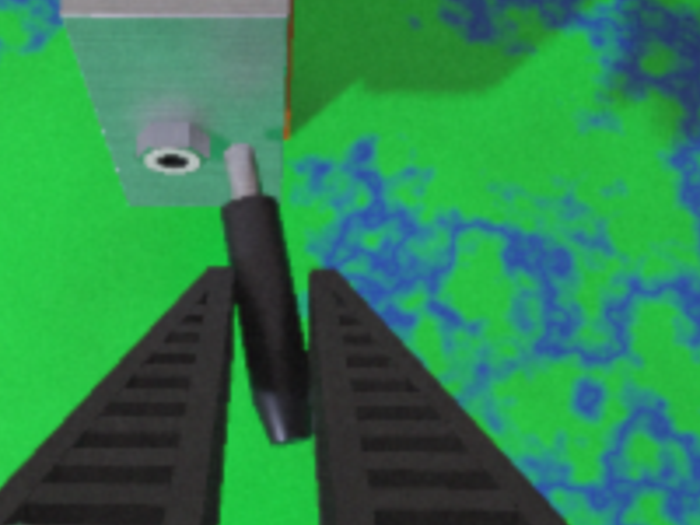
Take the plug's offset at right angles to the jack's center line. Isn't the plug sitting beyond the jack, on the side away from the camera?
No

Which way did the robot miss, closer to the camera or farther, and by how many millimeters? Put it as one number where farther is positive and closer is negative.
-7.4 mm

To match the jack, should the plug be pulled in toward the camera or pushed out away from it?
Pushed out

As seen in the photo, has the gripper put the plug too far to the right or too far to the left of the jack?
It has put it too far to the right.

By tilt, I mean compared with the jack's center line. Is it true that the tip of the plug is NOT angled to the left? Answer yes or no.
no

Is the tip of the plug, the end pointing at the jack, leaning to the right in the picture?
No
